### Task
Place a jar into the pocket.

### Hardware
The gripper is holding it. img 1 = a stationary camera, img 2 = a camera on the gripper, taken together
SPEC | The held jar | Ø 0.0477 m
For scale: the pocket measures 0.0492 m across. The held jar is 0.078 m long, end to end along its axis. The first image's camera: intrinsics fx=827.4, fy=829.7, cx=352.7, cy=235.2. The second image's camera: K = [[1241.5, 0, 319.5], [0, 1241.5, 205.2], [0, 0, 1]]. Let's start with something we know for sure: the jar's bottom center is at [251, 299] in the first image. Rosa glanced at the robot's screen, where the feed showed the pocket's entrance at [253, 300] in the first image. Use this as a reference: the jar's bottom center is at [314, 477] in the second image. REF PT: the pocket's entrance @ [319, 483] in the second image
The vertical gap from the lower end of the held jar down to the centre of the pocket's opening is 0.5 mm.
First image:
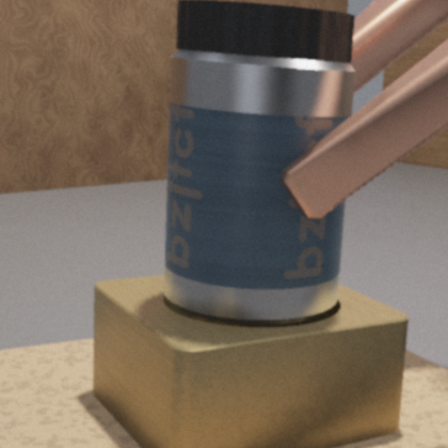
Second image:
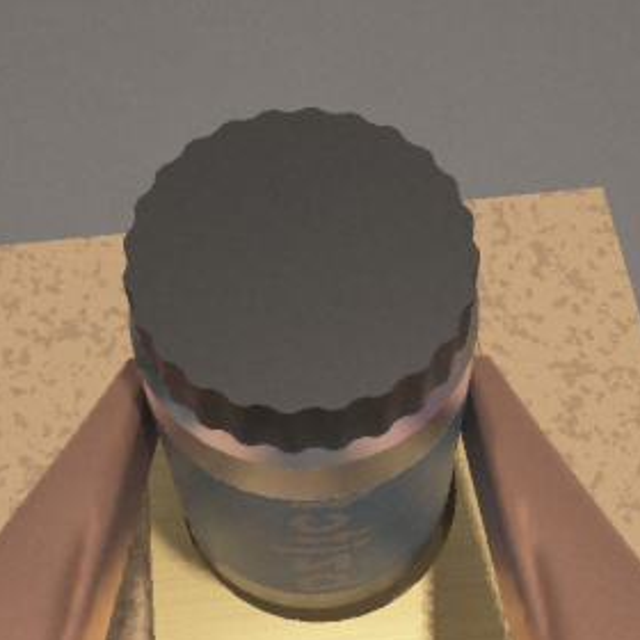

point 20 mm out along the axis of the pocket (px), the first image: [256, 229]
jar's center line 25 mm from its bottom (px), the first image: [256, 210]
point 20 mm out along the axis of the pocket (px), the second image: [318, 438]
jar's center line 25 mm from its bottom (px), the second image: [311, 419]
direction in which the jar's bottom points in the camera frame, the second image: [0.02, 0.55, 0.83]
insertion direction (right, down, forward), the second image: [0.00, 0.55, 0.83]
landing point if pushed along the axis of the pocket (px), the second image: [314, 478]
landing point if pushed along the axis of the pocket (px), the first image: [251, 301]
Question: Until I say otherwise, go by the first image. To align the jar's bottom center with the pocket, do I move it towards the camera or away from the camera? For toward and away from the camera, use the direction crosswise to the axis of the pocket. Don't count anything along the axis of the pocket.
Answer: away
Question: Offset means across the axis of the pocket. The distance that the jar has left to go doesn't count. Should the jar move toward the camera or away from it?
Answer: away
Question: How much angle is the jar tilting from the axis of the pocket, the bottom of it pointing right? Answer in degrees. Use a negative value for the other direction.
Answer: 0
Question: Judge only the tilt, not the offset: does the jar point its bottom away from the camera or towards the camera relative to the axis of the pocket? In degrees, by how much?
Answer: 1° away
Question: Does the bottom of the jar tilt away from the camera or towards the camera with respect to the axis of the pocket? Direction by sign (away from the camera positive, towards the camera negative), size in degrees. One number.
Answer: 1
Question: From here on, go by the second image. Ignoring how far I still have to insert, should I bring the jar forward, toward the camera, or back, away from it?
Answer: I should bring it forward.
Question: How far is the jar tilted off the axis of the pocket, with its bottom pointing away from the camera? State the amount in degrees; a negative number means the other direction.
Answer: 0
